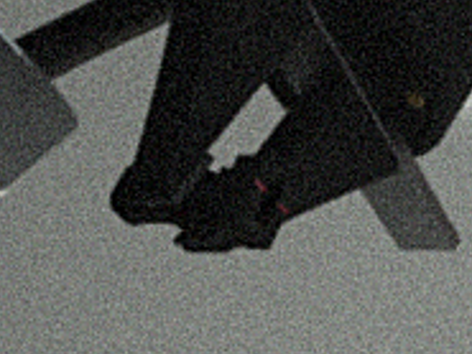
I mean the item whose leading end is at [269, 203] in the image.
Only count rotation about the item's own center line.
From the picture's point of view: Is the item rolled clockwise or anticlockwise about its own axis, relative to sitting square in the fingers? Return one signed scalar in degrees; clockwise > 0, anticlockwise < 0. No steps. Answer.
-10
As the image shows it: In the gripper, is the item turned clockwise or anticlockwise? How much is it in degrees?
Anticlockwise, 10°
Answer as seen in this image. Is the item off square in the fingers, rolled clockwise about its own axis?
No
